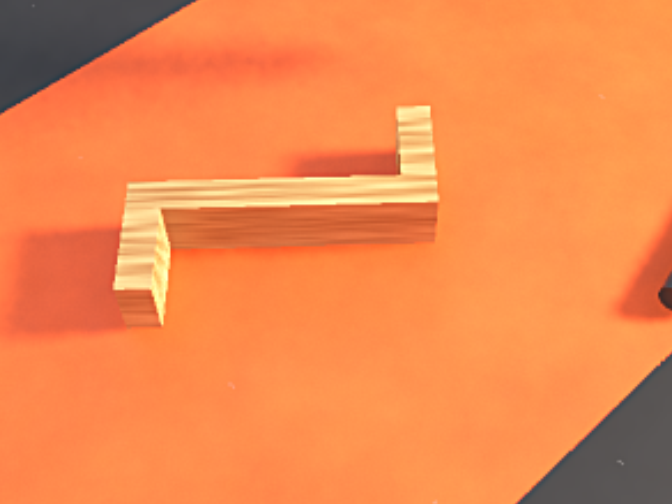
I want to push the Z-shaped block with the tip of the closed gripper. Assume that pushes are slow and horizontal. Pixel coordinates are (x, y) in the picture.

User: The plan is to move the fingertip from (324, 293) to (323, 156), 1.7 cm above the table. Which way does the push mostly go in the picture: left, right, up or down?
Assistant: up

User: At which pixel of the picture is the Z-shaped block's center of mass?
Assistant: (284, 213)

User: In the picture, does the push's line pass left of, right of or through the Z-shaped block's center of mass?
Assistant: Right of it

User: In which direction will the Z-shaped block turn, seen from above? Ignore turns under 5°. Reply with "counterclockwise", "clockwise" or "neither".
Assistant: counterclockwise
